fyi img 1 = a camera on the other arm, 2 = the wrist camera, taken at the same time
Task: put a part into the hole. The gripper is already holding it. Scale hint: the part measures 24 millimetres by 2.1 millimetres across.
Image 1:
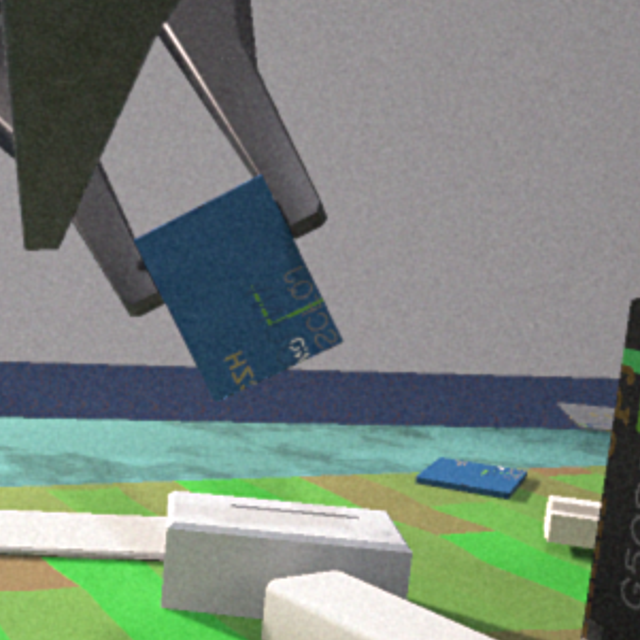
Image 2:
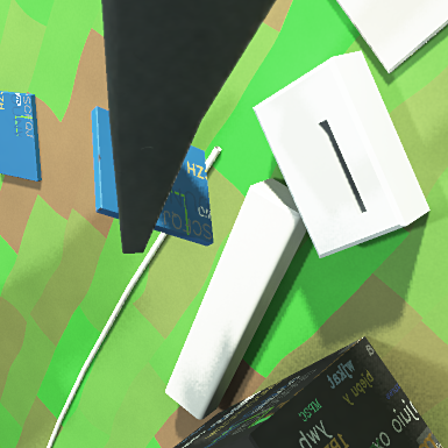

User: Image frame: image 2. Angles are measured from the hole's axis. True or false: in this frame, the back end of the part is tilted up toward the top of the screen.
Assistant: True
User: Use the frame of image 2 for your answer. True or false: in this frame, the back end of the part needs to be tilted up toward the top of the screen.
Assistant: False
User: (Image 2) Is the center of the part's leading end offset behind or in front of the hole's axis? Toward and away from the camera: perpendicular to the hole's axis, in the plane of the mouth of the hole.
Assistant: Behind
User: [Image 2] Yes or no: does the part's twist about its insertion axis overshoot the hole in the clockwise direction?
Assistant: No
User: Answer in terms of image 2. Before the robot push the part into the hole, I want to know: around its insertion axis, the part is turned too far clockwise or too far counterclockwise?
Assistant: Too far counterclockwise
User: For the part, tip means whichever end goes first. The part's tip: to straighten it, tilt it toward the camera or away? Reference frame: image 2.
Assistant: Away, by 3°.
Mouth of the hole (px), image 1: (294, 511)
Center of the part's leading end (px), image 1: (278, 372)
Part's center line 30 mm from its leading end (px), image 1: (201, 217)
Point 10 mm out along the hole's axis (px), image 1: (299, 461)
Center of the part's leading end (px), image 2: (206, 198)
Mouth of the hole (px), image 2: (342, 167)
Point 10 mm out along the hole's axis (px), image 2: (323, 176)
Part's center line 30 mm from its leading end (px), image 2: (103, 160)
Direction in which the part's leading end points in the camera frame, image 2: [0.81, 0.14, 0.57]
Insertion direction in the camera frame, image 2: [0.68, -0.37, 0.63]
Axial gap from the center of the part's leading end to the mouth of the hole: 29.5 mm
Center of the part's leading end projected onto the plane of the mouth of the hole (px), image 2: (271, 172)
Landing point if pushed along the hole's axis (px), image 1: (262, 535)
